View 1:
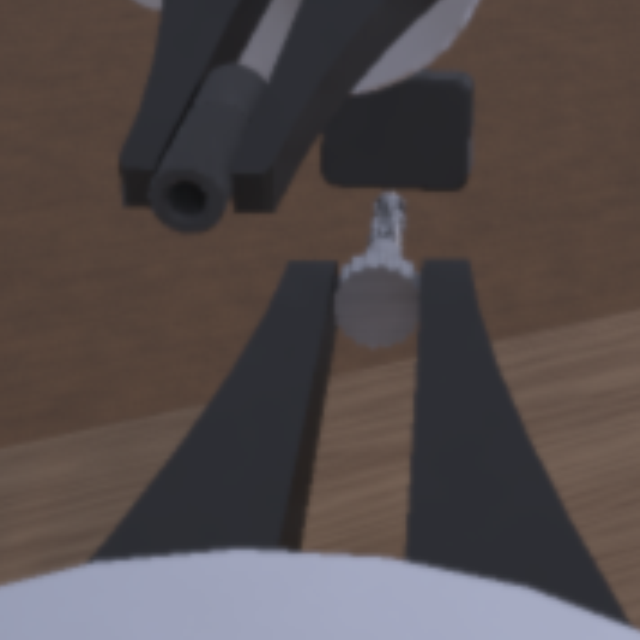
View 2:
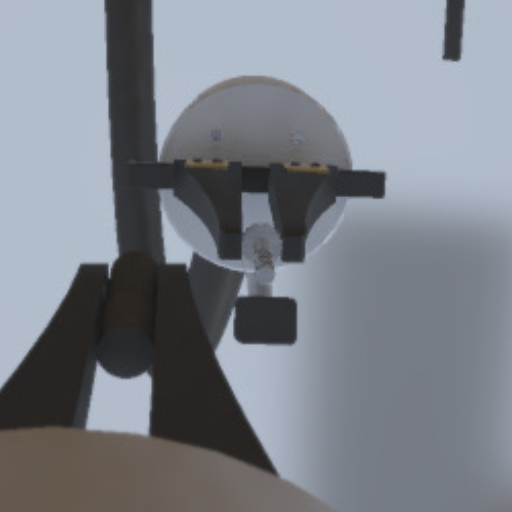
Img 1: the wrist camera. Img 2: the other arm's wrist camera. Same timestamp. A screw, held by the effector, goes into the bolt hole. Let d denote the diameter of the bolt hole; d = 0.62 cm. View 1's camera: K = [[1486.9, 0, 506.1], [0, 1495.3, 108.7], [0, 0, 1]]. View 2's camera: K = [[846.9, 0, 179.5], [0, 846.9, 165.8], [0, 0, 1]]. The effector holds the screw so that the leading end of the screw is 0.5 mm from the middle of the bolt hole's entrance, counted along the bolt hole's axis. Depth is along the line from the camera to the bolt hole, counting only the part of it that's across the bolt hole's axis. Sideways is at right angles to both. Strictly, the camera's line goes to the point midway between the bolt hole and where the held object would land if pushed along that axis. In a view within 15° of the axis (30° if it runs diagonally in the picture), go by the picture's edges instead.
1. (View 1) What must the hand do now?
Swing the screw's rear end 9.7° away from the camera, pivoting on its tip. Move the screw 30.1 mm left and 11.2 mm away from the camera. Then guide it straight in.
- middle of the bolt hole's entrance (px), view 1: (186, 201)
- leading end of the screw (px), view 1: (389, 207)
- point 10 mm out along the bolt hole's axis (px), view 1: (170, 234)
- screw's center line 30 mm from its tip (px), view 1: (380, 285)
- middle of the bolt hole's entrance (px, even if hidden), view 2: (135, 273)
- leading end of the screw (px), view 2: (265, 275)
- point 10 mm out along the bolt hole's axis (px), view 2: (137, 257)
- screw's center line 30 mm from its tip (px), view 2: (261, 247)
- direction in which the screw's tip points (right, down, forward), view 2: [-0.07, 0.13, -0.99]
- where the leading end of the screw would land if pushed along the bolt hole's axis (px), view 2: (265, 276)
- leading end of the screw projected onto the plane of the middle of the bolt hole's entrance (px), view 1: (390, 205)
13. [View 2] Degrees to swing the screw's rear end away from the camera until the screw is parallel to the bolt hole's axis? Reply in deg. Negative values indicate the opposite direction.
-9.2
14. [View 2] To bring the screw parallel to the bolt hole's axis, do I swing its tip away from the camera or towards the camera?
away
